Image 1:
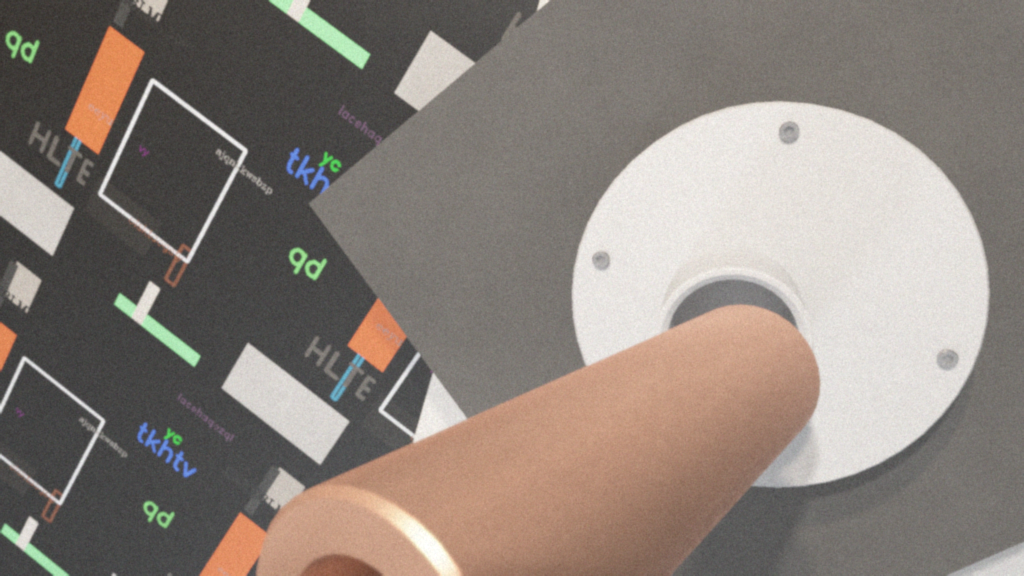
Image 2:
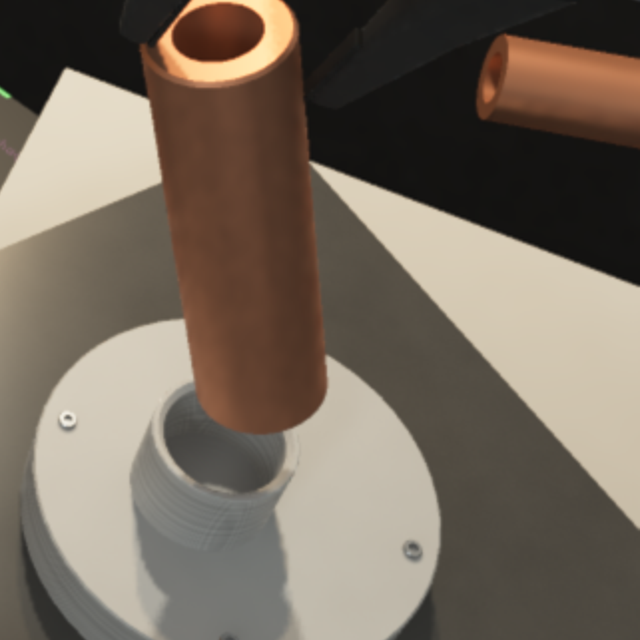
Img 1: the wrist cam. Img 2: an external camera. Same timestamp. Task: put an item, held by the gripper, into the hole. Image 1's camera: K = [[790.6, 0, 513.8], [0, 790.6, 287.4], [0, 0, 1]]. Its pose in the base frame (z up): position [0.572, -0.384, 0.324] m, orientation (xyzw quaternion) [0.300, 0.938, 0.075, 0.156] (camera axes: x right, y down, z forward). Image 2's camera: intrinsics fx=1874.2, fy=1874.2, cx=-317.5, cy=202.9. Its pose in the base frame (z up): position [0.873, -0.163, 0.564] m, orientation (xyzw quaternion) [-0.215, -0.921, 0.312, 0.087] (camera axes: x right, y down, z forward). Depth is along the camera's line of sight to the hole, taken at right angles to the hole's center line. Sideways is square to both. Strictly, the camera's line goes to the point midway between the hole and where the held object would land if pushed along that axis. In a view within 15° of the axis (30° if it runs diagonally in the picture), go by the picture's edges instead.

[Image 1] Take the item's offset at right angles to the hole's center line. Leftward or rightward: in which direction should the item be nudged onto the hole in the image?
Leftward
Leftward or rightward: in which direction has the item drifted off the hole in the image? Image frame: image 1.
Rightward
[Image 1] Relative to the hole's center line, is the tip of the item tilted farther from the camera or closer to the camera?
farther
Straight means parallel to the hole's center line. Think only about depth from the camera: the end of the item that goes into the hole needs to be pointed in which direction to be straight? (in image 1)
Toward the camera
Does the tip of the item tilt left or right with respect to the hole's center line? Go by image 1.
right
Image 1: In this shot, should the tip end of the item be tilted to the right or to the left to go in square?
It should be tilted to the left.
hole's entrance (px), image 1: (732, 343)
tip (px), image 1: (743, 377)
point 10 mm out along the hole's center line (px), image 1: (732, 355)
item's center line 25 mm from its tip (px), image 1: (706, 403)
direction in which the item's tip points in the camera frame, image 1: [0.55, -0.13, 0.82]
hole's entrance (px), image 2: (226, 435)
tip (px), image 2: (260, 383)
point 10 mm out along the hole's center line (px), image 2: (235, 417)
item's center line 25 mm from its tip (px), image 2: (253, 323)
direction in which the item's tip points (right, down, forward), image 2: [0.28, 0.69, 0.67]
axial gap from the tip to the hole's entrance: 27.2 mm
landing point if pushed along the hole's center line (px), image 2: (234, 435)
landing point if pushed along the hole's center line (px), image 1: (741, 342)
